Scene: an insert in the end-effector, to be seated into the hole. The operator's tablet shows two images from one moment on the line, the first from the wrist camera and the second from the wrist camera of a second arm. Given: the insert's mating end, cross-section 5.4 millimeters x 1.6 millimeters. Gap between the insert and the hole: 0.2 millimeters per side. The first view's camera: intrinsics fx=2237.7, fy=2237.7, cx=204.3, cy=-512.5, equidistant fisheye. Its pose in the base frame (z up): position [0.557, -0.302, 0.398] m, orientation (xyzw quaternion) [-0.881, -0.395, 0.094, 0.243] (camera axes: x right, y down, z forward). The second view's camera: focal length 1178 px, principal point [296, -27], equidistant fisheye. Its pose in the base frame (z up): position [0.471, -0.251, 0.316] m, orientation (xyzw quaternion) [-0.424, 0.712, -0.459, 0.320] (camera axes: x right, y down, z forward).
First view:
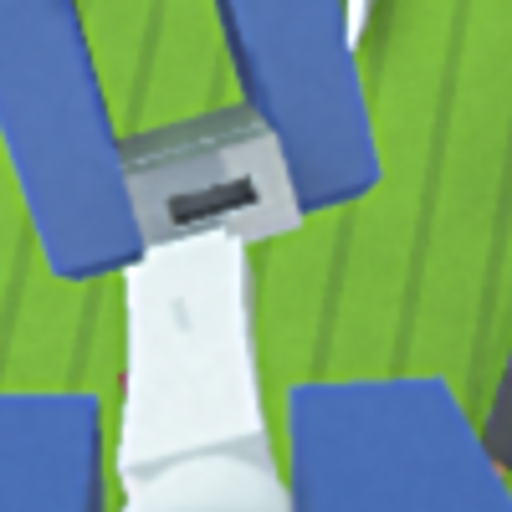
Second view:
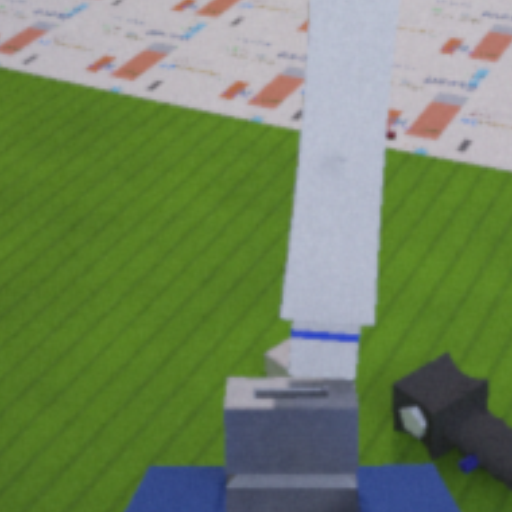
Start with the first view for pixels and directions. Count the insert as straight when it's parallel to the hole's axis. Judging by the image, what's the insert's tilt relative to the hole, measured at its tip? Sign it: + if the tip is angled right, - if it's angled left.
2°

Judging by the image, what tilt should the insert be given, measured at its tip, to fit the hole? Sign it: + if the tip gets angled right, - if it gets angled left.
-2°

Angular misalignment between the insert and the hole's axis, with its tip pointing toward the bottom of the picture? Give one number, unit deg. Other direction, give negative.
-11

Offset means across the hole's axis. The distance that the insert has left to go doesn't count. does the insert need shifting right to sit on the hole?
yes

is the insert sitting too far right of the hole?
no

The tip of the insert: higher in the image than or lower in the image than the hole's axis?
Lower
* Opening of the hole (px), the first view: [213, 202]
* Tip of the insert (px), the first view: [188, 248]
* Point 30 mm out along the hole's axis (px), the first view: [252, 280]
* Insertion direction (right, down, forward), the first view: [-0.06, 0.18, 0.98]
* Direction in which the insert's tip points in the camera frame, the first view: [-0.02, -0.01, 1.00]
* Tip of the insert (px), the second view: [321, 375]
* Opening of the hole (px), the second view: [291, 392]
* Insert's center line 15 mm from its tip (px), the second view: [337, 196]
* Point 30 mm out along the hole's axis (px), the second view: [288, 20]
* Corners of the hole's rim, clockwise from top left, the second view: [255, 388], [326, 388], [327, 397], [254, 397]
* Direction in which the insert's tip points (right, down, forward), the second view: [-0.09, 0.99, -0.13]
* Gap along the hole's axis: 1 mm
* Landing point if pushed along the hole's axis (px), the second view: [321, 381]
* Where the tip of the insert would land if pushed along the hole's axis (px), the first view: [188, 247]

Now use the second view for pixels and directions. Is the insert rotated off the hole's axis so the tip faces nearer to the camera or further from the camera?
Nearer

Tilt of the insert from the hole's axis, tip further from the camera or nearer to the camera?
Nearer

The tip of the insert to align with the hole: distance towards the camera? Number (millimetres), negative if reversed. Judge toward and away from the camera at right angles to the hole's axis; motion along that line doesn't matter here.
+3

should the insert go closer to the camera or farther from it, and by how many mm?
closer to the camera, 3 mm
